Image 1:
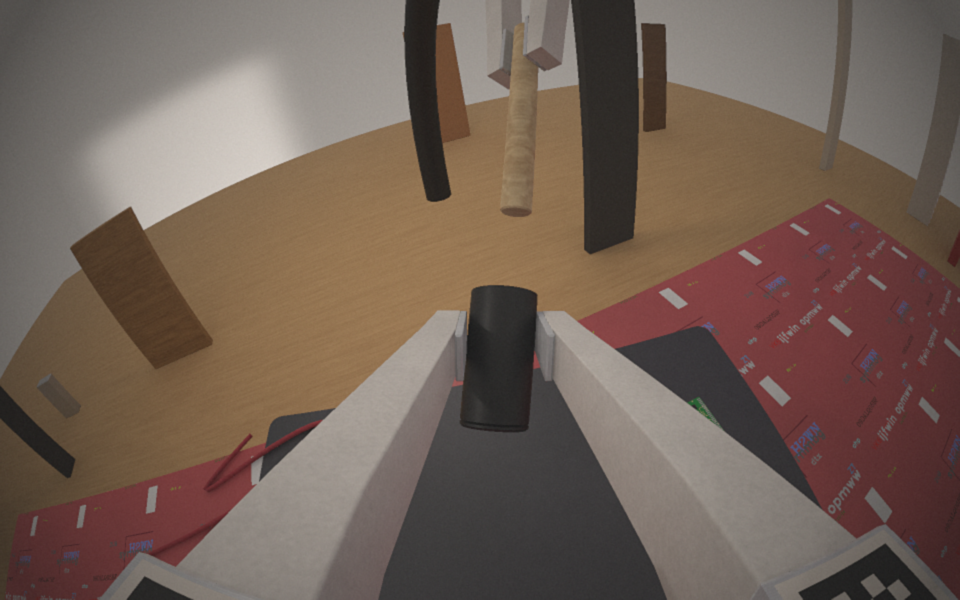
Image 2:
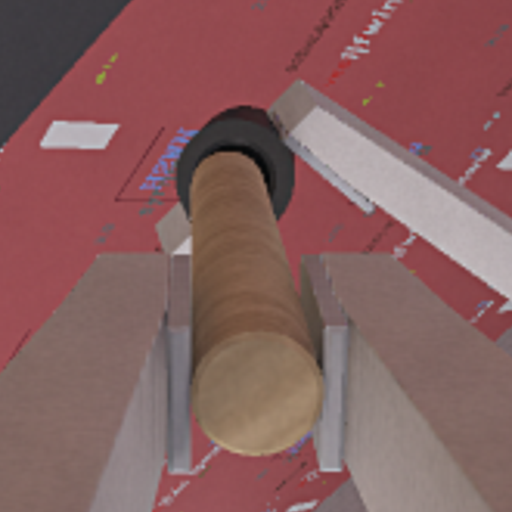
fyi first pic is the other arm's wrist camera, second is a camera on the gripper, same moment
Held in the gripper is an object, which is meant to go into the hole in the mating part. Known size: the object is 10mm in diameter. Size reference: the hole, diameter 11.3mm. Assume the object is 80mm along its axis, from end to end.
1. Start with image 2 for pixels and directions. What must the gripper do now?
Swing the object's rear end 5° left and 4° up in the image, pivoting on its tip. Shift the object 2.2 mm down in the image. Then push it straight in.
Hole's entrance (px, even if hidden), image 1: [504, 293]
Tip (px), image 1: [515, 212]
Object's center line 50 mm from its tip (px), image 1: [523, 85]
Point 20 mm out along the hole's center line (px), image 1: [508, 230]
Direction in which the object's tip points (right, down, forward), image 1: [-0.09, 0.99, -0.11]
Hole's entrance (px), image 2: [234, 179]
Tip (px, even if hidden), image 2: [227, 186]
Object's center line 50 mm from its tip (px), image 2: [242, 285]
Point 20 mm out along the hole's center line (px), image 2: [227, 195]
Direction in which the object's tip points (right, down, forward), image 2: [0.03, -0.22, 0.98]
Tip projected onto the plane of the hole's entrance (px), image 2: [237, 165]
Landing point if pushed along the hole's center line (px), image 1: [510, 295]
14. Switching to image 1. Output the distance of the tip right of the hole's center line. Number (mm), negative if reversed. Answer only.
1.8
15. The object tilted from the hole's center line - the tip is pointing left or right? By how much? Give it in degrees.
Left, 1°
